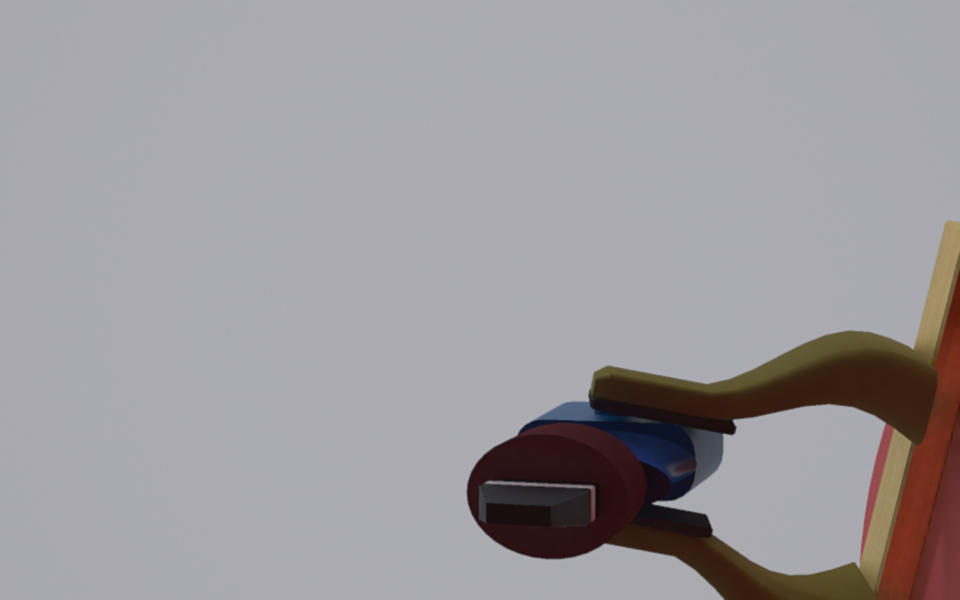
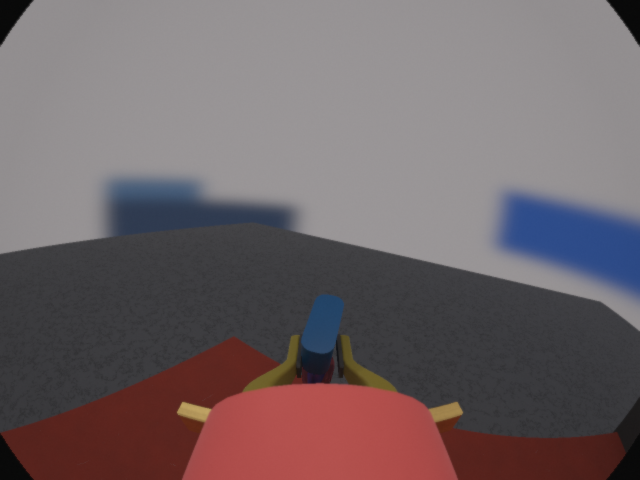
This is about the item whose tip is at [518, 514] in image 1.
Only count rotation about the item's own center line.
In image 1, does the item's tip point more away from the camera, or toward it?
Toward
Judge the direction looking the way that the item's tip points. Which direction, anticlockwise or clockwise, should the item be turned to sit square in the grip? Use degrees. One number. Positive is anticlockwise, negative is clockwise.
13
